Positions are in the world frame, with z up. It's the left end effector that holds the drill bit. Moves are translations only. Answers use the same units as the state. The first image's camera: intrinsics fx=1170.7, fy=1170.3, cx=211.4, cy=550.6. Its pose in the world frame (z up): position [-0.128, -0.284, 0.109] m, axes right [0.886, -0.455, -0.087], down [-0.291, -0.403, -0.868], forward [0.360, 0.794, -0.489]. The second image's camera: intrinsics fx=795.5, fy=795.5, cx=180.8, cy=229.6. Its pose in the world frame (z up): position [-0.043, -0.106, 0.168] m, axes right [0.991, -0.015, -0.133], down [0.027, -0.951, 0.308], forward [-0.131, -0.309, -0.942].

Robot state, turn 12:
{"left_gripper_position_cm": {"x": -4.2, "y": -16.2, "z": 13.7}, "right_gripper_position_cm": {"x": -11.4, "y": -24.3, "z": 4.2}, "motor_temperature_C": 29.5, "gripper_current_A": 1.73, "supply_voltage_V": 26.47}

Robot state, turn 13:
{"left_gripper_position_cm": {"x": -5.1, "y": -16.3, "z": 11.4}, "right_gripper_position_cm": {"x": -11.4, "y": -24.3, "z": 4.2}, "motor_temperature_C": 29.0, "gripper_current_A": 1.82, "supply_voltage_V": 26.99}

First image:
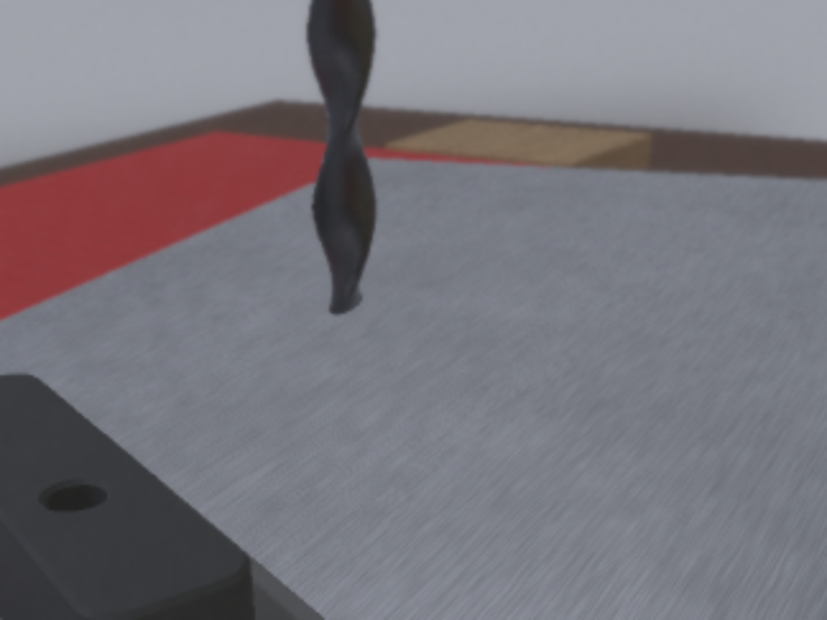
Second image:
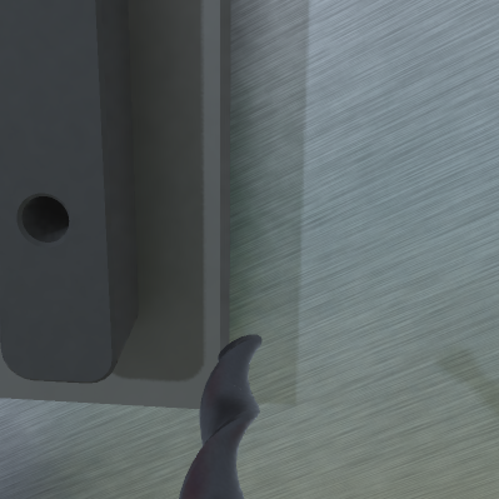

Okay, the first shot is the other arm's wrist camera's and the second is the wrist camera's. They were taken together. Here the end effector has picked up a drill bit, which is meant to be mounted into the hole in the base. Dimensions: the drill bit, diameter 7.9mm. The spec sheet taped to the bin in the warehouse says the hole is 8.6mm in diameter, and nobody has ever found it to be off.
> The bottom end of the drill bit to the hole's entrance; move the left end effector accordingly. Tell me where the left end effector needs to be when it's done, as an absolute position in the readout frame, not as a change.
{"x": -8.7, "y": -15.1, "z": 9.2}

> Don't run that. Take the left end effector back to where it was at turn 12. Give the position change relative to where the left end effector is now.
{"x": 0.9, "y": 0.1, "z": 2.3}

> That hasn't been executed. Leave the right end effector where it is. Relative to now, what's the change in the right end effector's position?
{"x": 0.0, "y": 0.0, "z": 0.0}
